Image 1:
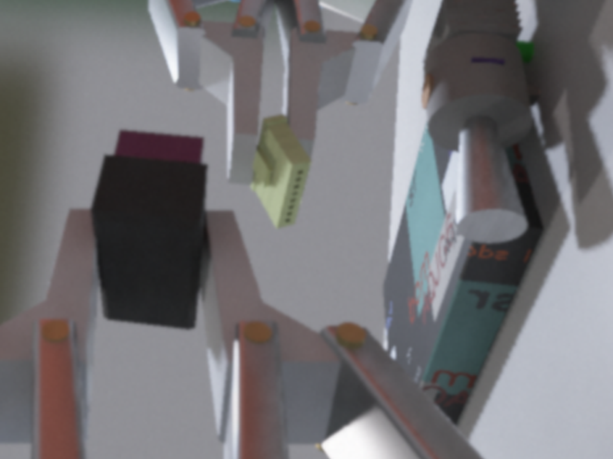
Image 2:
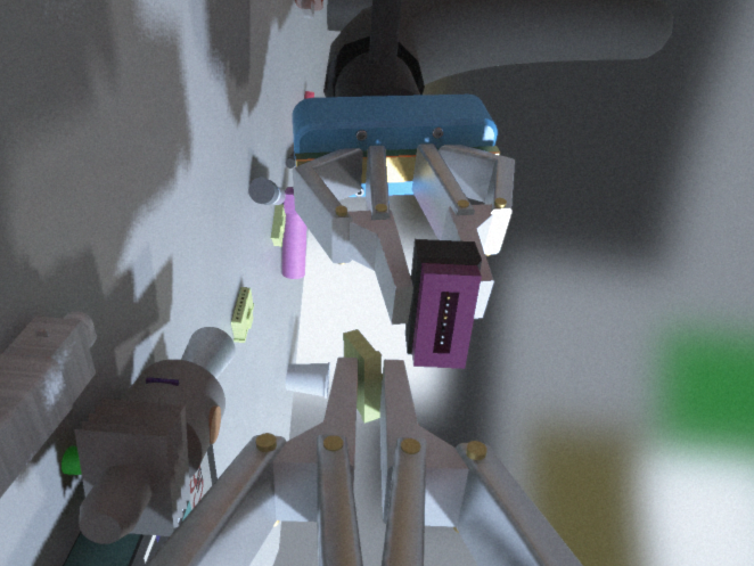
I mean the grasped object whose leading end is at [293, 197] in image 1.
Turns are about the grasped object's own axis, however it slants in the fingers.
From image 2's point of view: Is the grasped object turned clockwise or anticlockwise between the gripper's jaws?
anticlockwise
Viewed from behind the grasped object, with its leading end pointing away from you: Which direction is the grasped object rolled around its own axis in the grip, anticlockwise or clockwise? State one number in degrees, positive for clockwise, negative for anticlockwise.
-3
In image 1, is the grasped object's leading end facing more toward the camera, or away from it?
toward
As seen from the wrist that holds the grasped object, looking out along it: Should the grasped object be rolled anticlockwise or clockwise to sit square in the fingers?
clockwise
